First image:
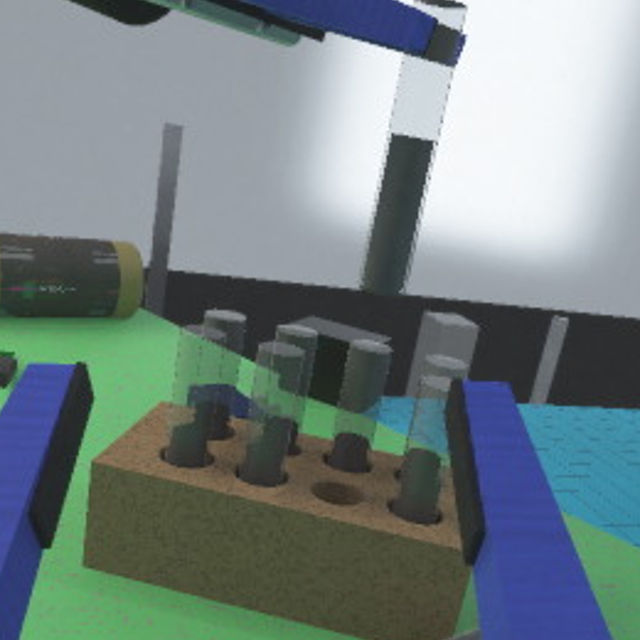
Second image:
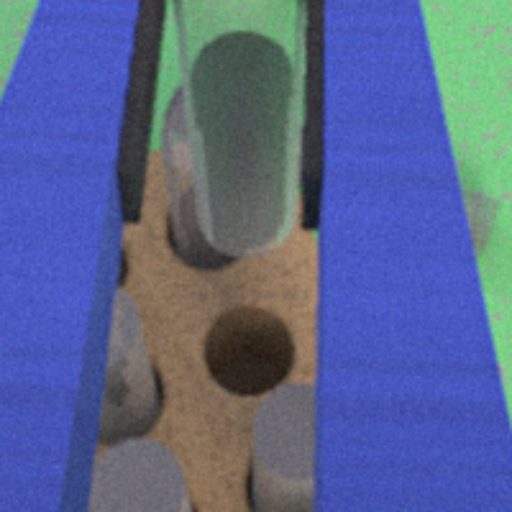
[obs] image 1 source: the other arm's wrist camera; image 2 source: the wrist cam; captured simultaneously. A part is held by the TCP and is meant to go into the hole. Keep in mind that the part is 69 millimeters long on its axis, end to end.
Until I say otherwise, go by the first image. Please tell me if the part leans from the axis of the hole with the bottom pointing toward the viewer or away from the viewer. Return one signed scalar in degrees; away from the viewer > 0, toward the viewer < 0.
-1
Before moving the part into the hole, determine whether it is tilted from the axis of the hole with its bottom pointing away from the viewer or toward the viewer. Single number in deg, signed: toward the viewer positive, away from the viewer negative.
1
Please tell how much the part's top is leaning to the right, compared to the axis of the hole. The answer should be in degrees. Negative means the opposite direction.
0
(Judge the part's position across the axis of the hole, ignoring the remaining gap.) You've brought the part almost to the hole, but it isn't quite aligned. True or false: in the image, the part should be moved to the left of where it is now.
True
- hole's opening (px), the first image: (337, 491)
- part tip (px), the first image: (381, 291)
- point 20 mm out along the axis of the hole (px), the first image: (350, 427)
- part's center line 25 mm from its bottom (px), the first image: (401, 193)
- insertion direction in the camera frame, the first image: [-0.17, 0.93, 0.32]
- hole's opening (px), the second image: (249, 349)
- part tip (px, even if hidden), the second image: (247, 213)
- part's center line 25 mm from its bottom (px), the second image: (244, 131)
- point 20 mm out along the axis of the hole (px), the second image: (248, 312)
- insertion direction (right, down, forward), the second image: [-0.04, 0.54, 0.84]
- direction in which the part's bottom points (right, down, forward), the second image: [-0.02, 0.54, 0.84]
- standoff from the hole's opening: 58.9 mm
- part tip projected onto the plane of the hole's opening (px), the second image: (248, 344)
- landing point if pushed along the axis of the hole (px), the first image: (340, 492)
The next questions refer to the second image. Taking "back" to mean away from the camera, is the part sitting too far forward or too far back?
too far back
